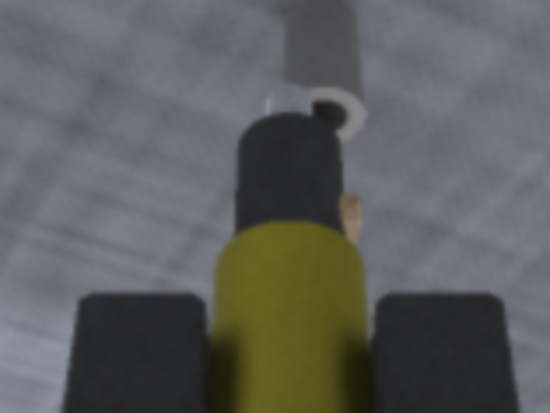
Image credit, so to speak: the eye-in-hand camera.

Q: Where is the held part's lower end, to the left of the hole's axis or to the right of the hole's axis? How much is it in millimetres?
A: left, 3 mm
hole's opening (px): (324, 116)

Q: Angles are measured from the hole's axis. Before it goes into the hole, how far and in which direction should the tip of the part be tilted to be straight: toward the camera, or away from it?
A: 3° toward the camera

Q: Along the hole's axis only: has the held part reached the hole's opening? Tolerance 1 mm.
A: yes
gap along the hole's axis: 0 mm
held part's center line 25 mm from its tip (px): (290, 349)
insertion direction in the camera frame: [0.00, -0.71, 0.71]
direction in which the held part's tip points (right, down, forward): [0.00, -0.67, 0.74]
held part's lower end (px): (289, 99)

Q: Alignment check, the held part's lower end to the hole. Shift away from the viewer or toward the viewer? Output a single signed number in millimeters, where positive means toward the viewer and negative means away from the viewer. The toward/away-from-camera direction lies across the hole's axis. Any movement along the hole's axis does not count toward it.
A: -2

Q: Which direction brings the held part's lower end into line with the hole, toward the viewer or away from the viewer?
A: away
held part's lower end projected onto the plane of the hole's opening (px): (289, 97)
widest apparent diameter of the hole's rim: 49 px
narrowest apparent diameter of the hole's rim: 34 px
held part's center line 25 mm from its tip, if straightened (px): (289, 360)

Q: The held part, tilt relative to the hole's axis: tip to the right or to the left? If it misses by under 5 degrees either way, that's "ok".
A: ok
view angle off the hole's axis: 46 degrees
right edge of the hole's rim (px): (348, 116)
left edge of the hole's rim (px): (299, 117)
